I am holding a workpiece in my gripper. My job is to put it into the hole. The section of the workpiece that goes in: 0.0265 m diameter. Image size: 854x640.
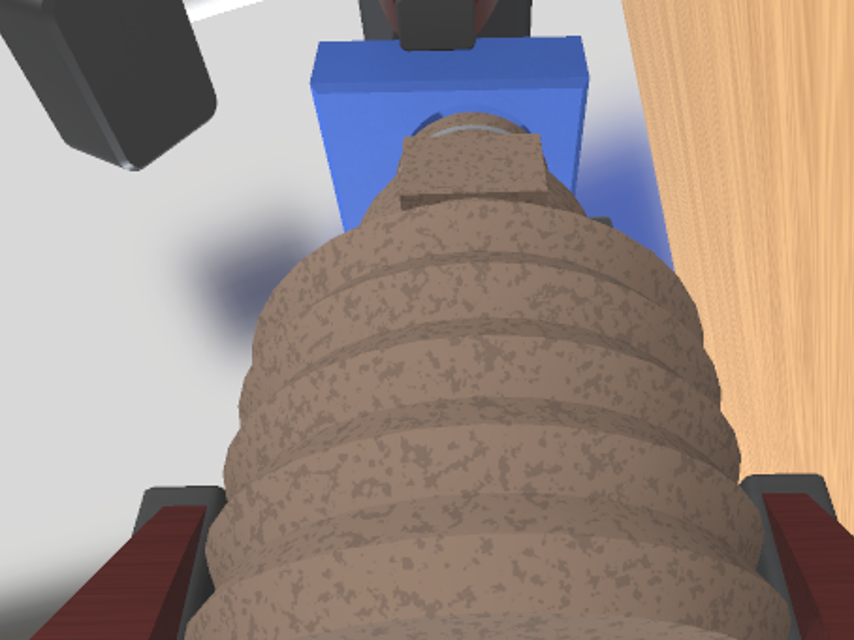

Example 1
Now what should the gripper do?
Shift the workpiece 10 mm away from the viewer. Then guide it straight in.
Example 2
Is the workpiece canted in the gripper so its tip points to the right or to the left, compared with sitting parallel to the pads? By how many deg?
left, 1 degree
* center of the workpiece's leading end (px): [472, 183]
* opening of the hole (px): [472, 173]
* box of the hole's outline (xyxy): [401, 104, 542, 231]
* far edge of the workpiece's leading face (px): [473, 243]
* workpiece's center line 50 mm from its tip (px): [480, 412]
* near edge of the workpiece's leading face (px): [471, 112]
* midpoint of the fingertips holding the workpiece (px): [484, 506]
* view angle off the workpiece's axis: 33 degrees
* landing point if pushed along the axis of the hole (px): [471, 127]
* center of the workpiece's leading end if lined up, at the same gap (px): [473, 230]
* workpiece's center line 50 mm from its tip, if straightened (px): [477, 419]
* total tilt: 2 degrees
